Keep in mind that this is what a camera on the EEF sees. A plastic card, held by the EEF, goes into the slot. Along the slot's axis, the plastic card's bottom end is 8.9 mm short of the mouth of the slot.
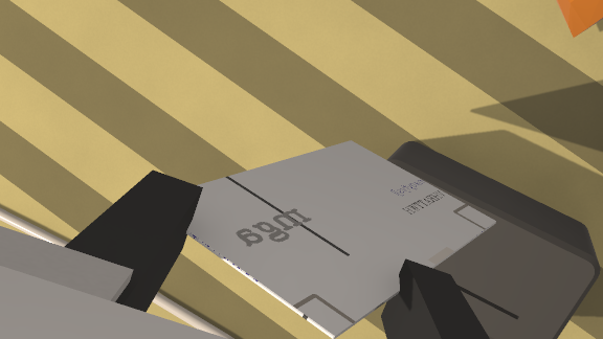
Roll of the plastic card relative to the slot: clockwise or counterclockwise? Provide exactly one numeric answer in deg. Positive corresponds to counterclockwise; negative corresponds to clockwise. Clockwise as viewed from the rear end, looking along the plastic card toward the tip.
3
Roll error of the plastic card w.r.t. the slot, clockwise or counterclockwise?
counterclockwise
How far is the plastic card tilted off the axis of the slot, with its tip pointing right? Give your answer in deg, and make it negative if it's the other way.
17
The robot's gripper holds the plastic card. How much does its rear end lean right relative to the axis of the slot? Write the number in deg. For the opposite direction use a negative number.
-17
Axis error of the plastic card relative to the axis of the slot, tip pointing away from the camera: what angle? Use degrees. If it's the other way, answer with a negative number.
-7
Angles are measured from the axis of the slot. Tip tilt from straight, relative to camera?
7° toward the camera.
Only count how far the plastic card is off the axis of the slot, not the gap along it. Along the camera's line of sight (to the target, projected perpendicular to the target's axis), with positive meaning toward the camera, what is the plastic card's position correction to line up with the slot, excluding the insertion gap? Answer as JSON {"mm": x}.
{"mm": -31.2}
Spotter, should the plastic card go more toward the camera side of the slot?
No
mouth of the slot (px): (444, 279)
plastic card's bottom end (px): (419, 179)
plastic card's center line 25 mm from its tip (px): (379, 197)
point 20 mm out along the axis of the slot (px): (437, 303)
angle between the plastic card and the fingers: 36°
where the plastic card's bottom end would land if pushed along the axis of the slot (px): (423, 173)
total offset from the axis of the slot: 37.0 mm
